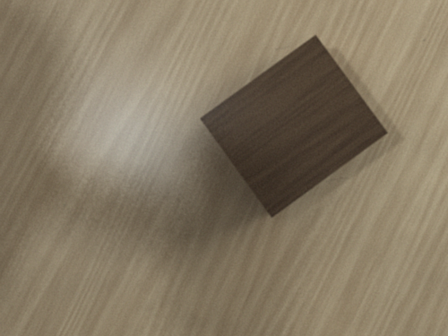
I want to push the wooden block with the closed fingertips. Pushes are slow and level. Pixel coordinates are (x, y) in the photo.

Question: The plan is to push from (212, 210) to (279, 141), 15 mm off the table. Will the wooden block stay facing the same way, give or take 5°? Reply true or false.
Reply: true
